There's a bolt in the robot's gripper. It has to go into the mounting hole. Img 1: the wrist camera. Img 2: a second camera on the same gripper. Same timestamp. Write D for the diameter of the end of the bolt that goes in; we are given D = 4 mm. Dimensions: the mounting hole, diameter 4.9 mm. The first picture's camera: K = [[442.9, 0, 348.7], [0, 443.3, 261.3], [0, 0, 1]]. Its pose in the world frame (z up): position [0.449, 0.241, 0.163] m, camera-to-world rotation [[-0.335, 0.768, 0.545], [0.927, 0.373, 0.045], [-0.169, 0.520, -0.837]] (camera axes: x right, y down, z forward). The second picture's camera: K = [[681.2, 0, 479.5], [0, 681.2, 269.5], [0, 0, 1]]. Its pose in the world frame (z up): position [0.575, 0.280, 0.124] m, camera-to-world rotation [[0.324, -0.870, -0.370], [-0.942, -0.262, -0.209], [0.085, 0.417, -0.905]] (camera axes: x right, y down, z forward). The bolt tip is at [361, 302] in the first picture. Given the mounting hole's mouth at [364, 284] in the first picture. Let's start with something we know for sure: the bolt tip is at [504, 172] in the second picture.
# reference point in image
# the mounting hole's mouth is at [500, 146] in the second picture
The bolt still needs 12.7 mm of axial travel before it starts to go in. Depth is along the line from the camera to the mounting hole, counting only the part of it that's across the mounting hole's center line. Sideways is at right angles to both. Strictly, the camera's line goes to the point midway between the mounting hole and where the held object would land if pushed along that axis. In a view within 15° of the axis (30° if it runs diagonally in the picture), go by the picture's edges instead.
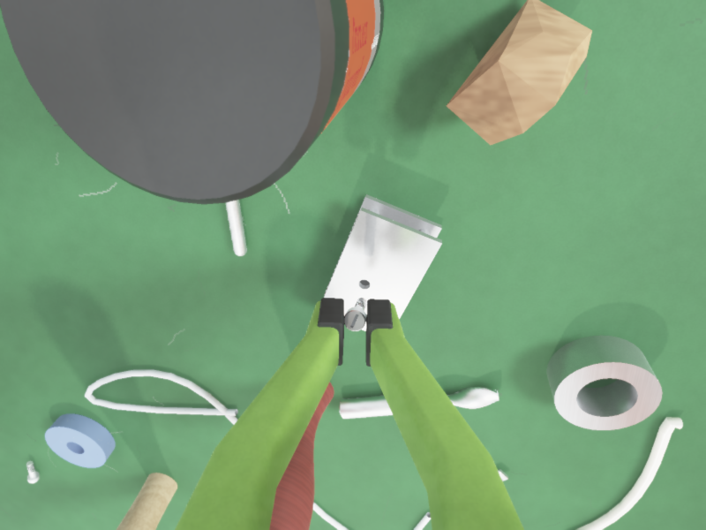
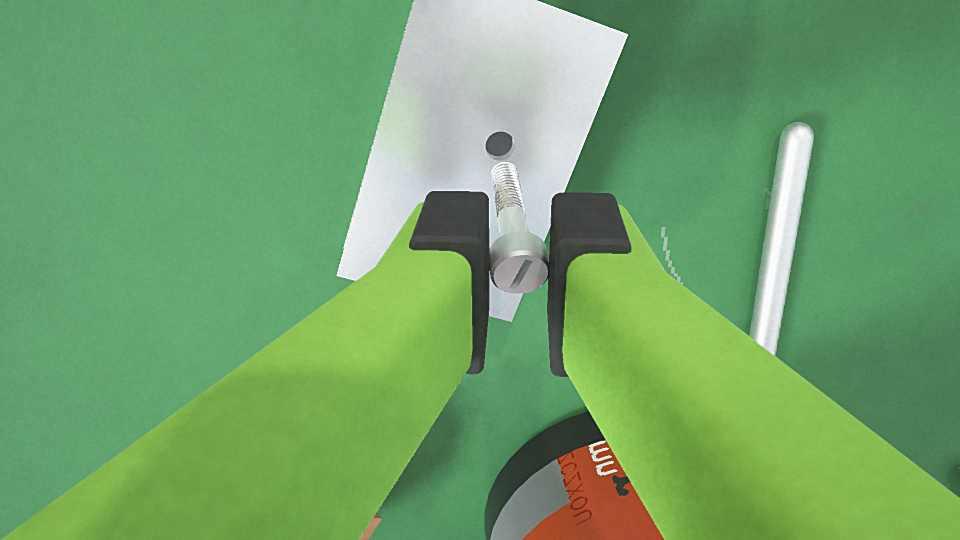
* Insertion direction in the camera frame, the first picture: [0.17, -0.52, 0.84]
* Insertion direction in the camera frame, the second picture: [-0.09, -0.42, 0.91]

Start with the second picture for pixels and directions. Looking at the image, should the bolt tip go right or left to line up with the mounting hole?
Right
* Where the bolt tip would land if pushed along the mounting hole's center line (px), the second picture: [495, 149]

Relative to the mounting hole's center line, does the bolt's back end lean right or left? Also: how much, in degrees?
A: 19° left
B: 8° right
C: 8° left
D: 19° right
C

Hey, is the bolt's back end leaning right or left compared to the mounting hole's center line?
Left
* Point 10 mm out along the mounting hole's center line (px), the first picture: [360, 298]
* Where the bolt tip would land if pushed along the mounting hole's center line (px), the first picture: [366, 283]
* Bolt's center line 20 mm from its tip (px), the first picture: [355, 319]
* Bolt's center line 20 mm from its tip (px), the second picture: [519, 266]

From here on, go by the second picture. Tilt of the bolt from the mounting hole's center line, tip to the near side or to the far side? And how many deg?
Near side, 18°

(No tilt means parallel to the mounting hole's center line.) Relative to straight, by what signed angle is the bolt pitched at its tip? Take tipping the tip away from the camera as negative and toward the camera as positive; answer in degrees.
+18°

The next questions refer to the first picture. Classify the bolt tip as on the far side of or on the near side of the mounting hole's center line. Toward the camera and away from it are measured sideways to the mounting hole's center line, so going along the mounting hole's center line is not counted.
Near side

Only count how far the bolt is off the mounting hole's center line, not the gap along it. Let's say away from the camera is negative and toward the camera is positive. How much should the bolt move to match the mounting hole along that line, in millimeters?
-0.7 mm
